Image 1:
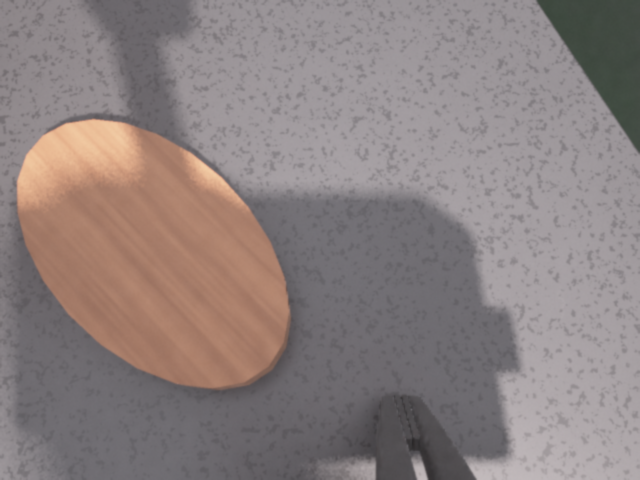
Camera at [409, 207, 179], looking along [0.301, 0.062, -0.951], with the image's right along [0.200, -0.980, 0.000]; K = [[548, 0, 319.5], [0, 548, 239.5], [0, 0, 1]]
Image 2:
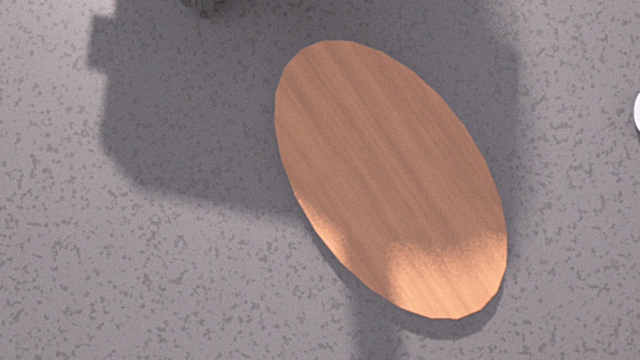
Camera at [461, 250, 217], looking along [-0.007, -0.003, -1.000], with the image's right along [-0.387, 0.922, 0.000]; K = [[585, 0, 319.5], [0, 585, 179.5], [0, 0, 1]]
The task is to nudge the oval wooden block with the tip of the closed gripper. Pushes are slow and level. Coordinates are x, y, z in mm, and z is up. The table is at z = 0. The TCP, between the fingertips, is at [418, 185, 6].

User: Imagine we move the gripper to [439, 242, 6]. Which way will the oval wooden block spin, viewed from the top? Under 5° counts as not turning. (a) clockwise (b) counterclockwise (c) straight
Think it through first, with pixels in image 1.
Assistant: The push goes from [400, 400] to [234, 297].
In image 1, it goes mostly left.
The center of mass is at [153, 248].
The push's line passes through the center of mass.
Pushing left, through the center of mass, slides it with almost no turn.
Answer: c

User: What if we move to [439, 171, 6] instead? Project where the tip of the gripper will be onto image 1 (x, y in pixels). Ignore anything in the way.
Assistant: [452, 342]
